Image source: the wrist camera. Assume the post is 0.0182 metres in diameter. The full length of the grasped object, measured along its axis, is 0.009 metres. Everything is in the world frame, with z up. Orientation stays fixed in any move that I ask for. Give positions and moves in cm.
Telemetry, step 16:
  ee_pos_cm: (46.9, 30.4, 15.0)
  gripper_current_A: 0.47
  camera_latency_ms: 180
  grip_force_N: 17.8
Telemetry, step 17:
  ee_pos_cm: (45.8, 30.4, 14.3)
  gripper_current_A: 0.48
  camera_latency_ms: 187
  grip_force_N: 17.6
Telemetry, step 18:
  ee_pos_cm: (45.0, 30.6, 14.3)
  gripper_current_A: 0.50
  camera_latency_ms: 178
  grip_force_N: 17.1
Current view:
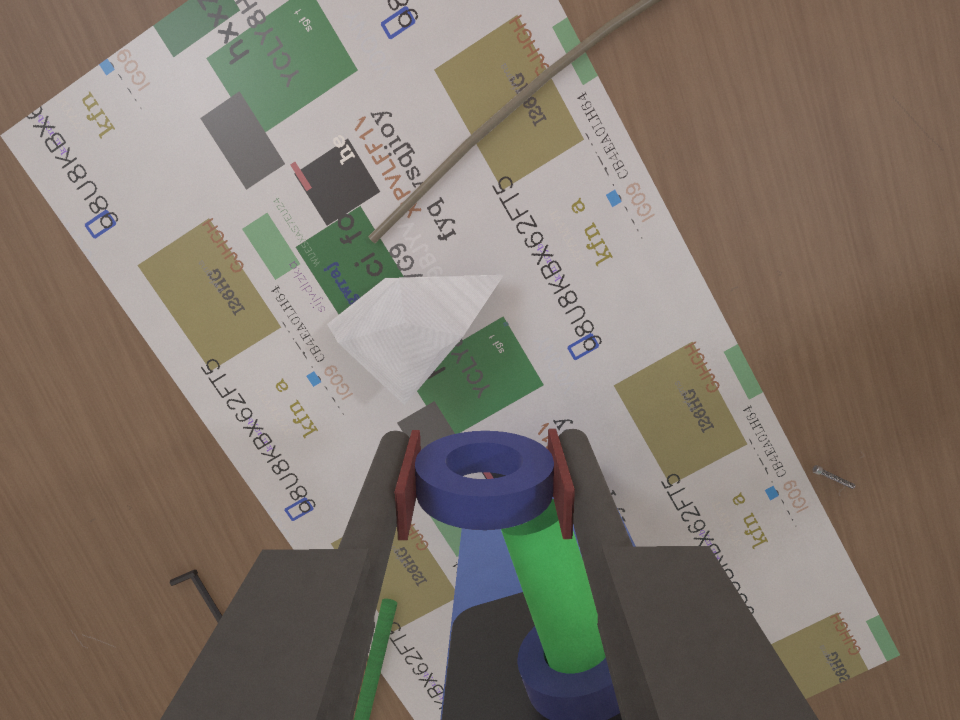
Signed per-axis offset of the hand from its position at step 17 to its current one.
(-0.8, 0.2, 0.0)
